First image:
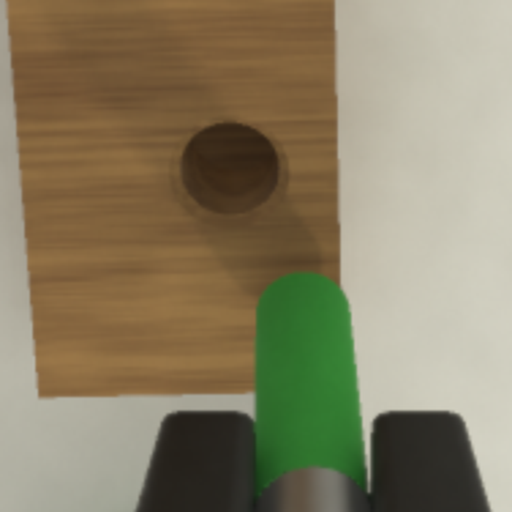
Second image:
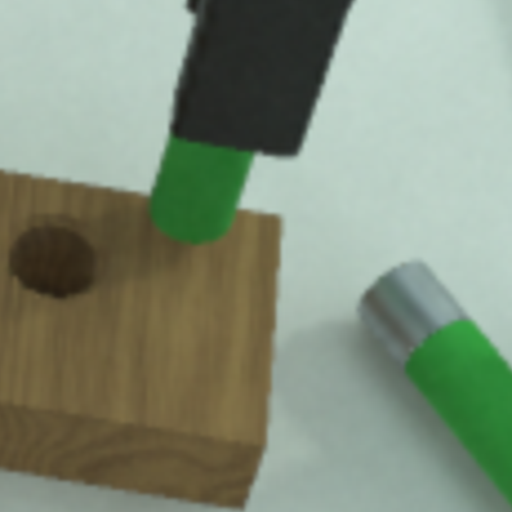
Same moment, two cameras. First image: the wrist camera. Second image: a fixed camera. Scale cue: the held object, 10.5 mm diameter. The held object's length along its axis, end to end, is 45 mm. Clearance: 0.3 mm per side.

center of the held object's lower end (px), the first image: (303, 312)
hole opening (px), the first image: (229, 173)
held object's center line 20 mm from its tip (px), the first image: (308, 423)
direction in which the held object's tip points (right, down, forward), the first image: [-0.03, -0.26, 0.96]
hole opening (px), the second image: (54, 255)
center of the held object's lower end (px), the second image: (190, 212)
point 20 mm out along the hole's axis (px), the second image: (80, 153)
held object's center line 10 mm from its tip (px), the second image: (206, 160)
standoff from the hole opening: 2.9 mm
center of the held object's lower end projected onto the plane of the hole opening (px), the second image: (185, 227)
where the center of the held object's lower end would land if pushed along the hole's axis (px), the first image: (303, 299)

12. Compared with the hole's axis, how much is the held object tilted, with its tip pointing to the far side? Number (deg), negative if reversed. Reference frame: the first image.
-1.0

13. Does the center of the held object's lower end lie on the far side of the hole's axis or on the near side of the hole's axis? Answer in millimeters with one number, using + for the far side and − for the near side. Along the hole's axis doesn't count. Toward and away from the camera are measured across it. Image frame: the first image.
14.7

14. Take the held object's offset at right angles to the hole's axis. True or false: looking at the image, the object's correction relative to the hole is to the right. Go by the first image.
False

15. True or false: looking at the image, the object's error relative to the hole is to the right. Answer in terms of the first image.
True

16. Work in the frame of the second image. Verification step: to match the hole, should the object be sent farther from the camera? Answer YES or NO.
NO

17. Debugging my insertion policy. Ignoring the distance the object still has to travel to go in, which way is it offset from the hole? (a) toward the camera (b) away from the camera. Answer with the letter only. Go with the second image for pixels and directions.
b
